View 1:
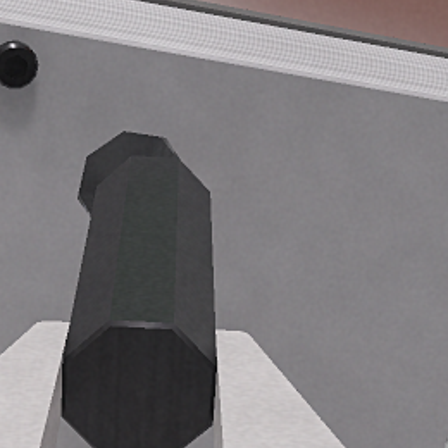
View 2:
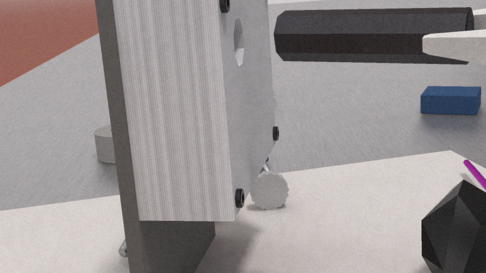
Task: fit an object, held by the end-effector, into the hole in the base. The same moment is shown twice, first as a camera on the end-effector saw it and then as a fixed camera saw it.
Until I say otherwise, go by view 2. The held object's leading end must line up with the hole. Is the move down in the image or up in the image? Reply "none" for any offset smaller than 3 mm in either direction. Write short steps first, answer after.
Tip at (283, 35), hole at (239, 42)
Gap along the axis ≈ 14.6 mm
Pushed straight in, it lands at (237, 38)
Its miss has a component of 4.2 px up in the image
Scale that way ≈ 3.15 px/mm
Offset = 4.2 / 3.15 = 1.3 mm
Answer: none
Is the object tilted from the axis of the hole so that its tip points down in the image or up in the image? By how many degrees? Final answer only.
Up, 3 deg
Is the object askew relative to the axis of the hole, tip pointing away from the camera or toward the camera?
Away
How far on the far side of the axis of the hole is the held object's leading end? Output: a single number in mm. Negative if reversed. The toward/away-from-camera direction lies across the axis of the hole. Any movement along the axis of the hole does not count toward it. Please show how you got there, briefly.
View 2: tip at (283, 35), hole at (239, 42)
View 1: tip at (152, 210), hole at (133, 185)
Let g be the gap along the axis, d the offset away from view 2's camera, and s the offset downward in view 2
s ≈ -1.3 mm
In view 2 it looks 14.0 mm out along the axis: 0.98 g + 0.21 d = 14.0
In view 1 it looks 4.1 mm out along the axis: 0.4 g + 0.73 d + 0.56 s = 4.1
Solving: g = 14.6 mm, d = -1.4 mm
Answer: -1.4
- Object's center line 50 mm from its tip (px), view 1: (140, 367)
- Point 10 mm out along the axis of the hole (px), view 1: (150, 210)
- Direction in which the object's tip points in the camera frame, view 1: [0.04, -0.41, 0.91]
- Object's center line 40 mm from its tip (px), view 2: (411, 35)
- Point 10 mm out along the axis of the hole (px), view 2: (269, 40)
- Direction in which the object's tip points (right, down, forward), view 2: [-0.89, -0.07, 0.44]
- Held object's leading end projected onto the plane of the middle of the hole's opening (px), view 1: (127, 174)
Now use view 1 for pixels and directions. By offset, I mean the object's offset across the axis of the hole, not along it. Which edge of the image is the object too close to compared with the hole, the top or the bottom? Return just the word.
top
